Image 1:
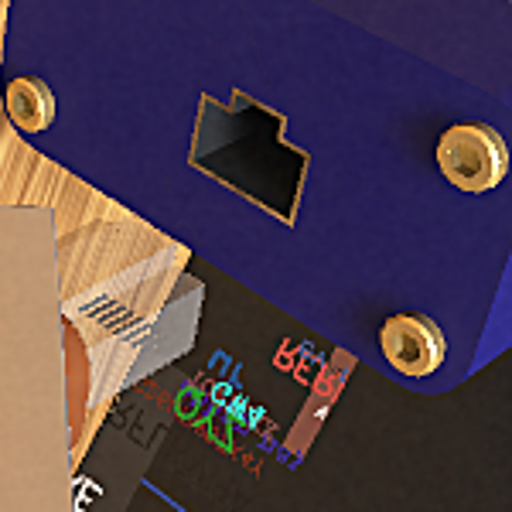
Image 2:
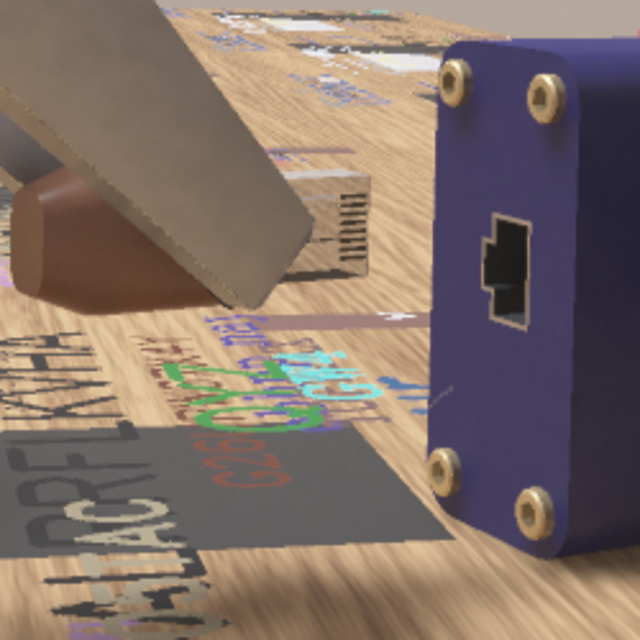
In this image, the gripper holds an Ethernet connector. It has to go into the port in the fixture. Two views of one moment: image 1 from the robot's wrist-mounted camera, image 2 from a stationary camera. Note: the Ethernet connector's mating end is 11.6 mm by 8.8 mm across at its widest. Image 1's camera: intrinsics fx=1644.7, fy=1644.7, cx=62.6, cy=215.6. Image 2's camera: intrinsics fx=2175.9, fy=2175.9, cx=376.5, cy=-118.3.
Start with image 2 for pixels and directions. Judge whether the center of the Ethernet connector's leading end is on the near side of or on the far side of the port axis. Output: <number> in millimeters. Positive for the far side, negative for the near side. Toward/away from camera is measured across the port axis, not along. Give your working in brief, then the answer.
Image 2: tip at (355, 222), port at (510, 271)
Image 1: tip at (147, 281), port at (247, 158)
Let g be the gap along the axis, d the offset away from image 2's camera, and s the offset downward in image 2
s ≈ -7.0 mm
In image 2 it looks 17.3 mm out along the axis: 0.83 g + 0.56 d + 0.01 s = 17.3
In image 1 it looks 11.8 mm out along the axis: 0.69 g - 0.44 d + 0.57 s = 11.8
Solving: g = 21.9 mm, d = -1.5 mm
So: -1.5
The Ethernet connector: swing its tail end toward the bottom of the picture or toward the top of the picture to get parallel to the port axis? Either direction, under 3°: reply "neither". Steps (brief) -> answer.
Tip at (355, 222)
30 mm back along its center line: (116, 237)
If it were straight, that would be at (116, 237)
The difference has a component of 0.0 px toward the bottom of the picture
At about 9.33 px/mm, that's 0.0 / 9.33 = 0.0 mm
Its tail end leans asin(0.0 / 30) = 0° that way
So: neither
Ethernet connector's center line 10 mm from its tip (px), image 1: (63, 326)
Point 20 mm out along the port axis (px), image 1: (101, 230)
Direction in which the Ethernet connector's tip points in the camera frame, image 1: [0.70, -0.33, 0.64]
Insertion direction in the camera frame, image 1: [0.70, -0.33, 0.64]
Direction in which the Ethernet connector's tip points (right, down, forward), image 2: [0.86, 0.03, 0.51]
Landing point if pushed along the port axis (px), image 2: (513, 212)
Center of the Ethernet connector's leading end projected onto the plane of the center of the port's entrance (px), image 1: (306, 195)
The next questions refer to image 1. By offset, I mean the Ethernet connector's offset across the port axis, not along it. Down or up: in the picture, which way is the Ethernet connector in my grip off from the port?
down
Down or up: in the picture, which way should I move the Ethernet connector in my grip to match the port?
up
